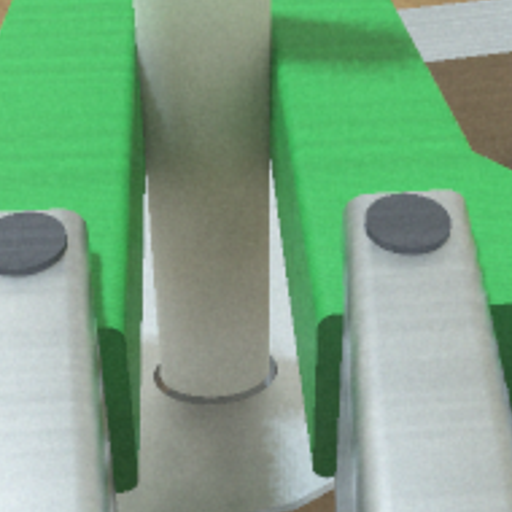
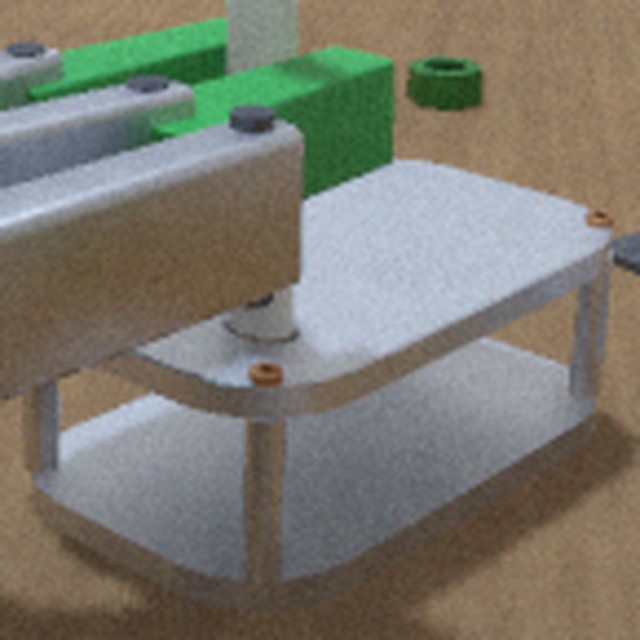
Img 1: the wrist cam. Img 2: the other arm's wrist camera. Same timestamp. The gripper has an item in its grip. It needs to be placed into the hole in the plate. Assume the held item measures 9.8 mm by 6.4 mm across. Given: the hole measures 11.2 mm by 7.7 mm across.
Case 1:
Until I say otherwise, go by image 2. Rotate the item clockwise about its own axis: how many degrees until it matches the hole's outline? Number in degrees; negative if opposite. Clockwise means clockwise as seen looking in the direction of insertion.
-1
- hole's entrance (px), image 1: [215, 372]
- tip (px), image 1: [215, 372]
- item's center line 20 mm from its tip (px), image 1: [209, 195]
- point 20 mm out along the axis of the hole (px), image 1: [209, 195]
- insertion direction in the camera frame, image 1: [-0.01, 0.84, 0.54]
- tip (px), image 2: [259, 327]
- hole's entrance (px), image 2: [261, 328]
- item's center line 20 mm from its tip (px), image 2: [261, 173]
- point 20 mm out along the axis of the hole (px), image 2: [262, 174]
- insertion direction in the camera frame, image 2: [0.04, 0.94, 0.35]
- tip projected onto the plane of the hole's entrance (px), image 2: [259, 328]
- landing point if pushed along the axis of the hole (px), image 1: [215, 374]
